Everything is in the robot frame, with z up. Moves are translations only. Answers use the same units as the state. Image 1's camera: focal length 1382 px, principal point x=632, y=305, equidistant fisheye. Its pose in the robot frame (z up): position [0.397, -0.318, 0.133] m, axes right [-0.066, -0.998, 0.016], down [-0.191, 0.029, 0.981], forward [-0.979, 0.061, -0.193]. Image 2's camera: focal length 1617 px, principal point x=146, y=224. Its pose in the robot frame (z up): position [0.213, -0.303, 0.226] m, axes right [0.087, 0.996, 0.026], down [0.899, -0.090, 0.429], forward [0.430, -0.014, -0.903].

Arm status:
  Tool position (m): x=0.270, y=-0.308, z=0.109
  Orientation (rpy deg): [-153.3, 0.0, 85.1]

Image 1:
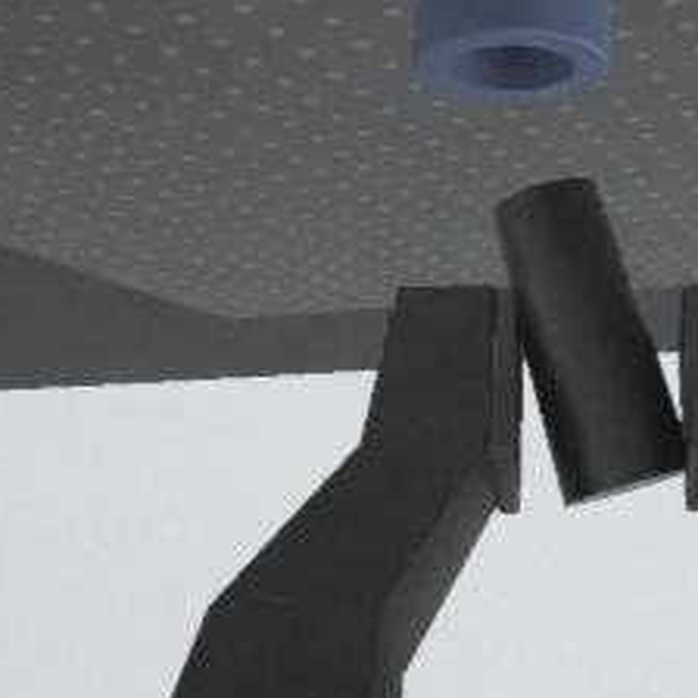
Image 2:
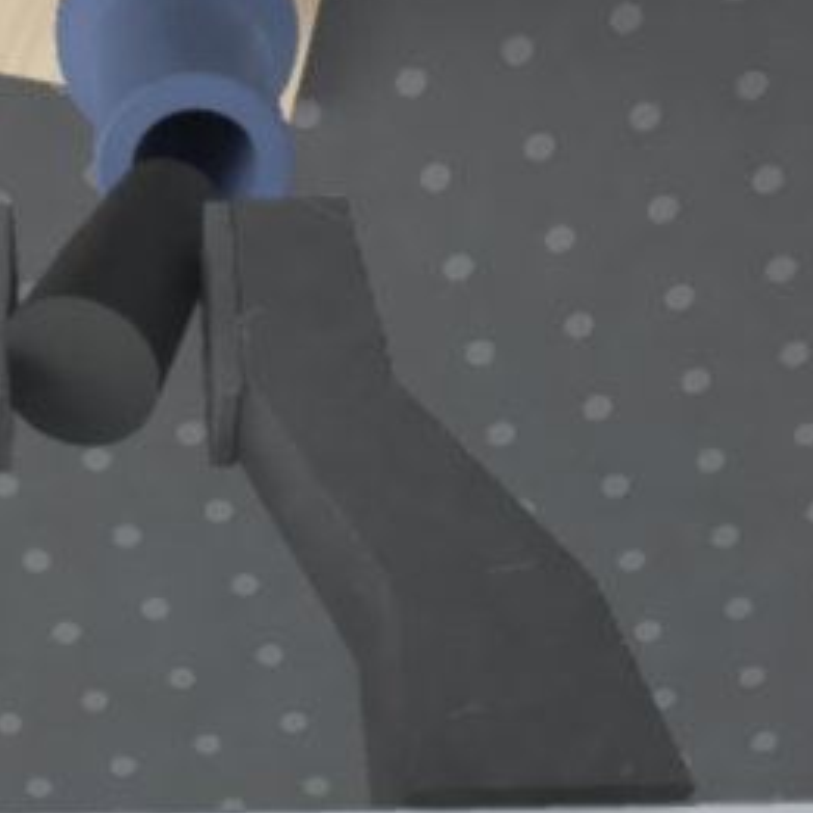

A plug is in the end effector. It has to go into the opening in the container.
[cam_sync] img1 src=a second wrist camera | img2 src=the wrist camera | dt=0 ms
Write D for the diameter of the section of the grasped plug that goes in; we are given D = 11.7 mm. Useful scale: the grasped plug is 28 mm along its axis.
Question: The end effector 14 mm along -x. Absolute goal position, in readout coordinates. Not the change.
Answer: x=0.256, y=-0.308, z=0.109
